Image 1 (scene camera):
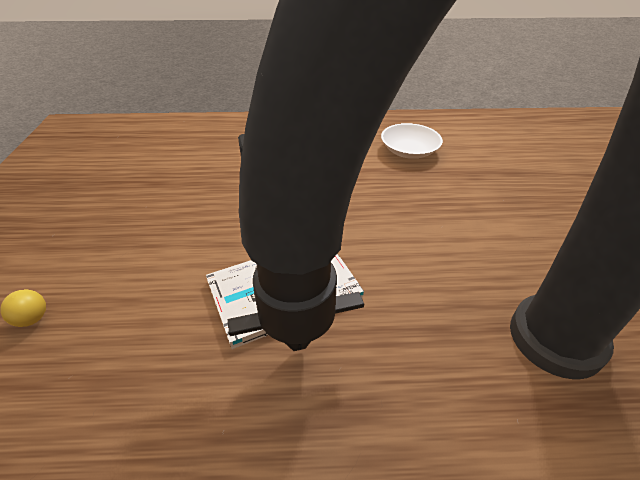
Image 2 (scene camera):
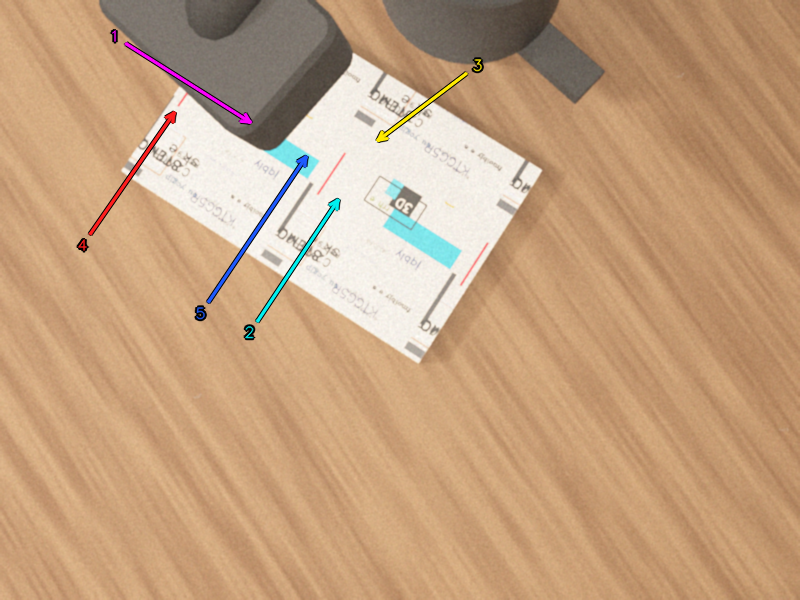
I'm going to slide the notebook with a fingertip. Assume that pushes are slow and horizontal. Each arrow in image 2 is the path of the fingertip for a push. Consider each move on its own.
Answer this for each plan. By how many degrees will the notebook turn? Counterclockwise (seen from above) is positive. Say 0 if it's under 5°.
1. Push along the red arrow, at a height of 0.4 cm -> -17
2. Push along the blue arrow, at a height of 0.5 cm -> -18
